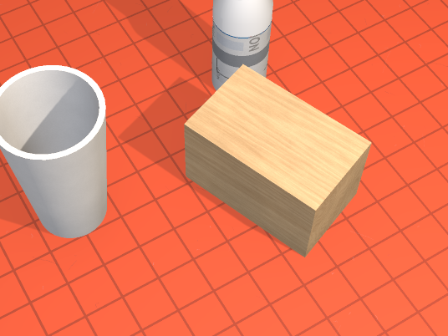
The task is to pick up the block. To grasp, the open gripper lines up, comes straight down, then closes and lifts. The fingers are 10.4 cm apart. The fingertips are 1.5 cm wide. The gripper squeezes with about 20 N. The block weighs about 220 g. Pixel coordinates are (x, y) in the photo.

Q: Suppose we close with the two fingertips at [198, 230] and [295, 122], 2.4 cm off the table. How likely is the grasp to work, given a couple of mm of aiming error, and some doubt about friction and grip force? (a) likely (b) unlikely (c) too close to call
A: a
